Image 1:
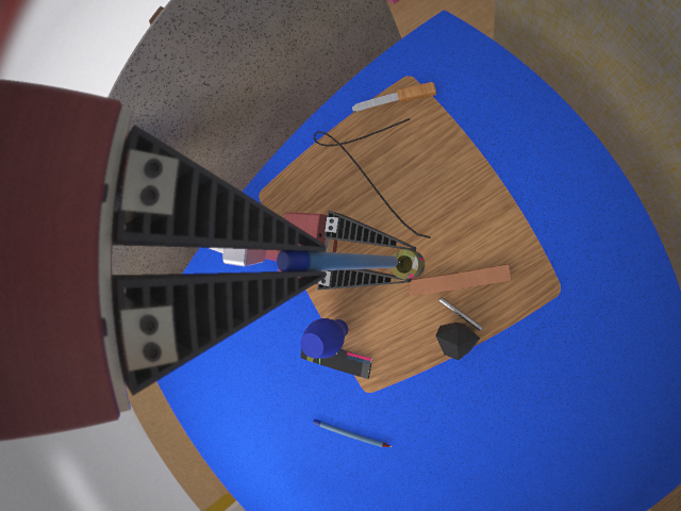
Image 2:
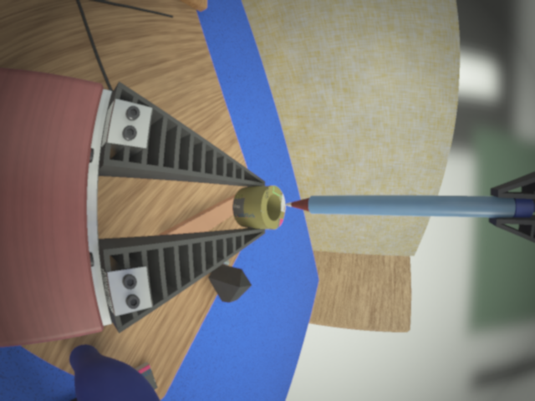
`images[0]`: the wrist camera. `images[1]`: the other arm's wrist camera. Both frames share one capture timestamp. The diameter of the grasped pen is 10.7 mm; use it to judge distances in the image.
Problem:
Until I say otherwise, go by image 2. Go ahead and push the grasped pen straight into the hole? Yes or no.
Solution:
Yes. It's lined up and straight, so guide it straight in.
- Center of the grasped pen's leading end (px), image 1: (399, 261)
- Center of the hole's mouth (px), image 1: (404, 264)
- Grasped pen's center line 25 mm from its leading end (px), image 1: (388, 261)
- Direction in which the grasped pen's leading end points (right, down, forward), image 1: [0.54, 0.00, 0.84]
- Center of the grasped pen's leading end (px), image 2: (285, 204)
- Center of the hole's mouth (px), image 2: (274, 207)
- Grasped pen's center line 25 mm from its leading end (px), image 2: (323, 204)
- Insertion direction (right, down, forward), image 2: [-0.83, -0.01, 0.55]
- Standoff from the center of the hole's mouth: 9.6 mm
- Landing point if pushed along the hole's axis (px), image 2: (273, 204)
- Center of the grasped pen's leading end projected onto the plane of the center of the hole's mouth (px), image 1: (402, 262)
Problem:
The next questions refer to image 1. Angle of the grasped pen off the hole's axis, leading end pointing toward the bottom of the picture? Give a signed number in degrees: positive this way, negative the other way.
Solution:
-0.4
